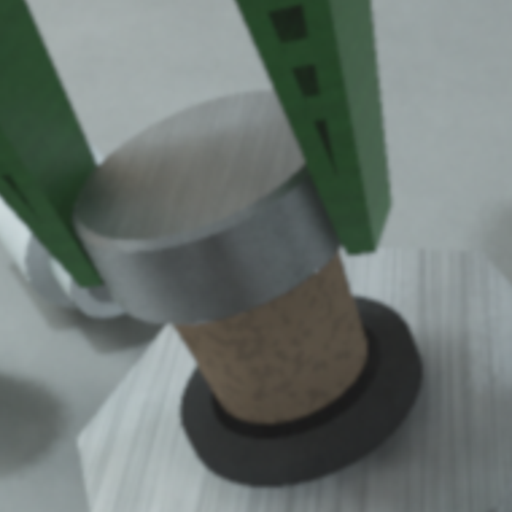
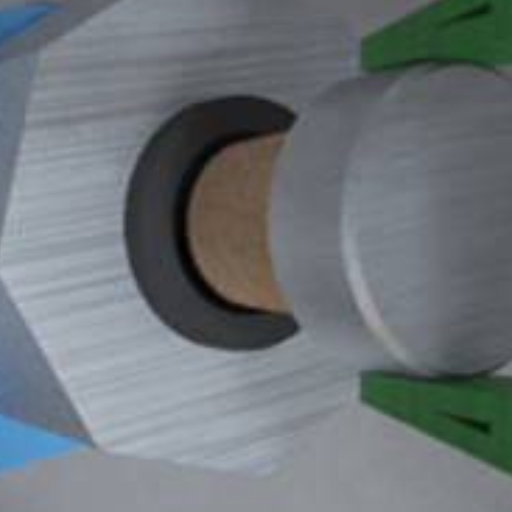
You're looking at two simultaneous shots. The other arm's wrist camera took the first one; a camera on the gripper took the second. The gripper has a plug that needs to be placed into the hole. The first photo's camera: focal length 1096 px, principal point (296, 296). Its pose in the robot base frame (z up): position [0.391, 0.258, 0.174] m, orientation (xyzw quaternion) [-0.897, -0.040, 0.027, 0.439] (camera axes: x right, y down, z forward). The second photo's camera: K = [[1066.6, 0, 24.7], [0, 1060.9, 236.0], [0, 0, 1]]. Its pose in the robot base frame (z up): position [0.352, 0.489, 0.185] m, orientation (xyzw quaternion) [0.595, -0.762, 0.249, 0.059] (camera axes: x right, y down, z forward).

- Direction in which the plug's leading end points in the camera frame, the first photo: [0.32, 0.77, 0.56]
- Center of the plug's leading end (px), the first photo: (291, 366)
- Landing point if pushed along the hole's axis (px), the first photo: (294, 373)
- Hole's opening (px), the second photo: (249, 223)
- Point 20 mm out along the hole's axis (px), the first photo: (250, 275)
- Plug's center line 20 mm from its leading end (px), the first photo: (246, 266)
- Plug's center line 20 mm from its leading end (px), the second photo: (353, 221)
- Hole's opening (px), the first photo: (294, 373)
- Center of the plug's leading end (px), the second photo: (256, 223)
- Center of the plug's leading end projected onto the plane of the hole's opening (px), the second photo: (249, 223)
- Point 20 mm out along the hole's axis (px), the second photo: (344, 221)
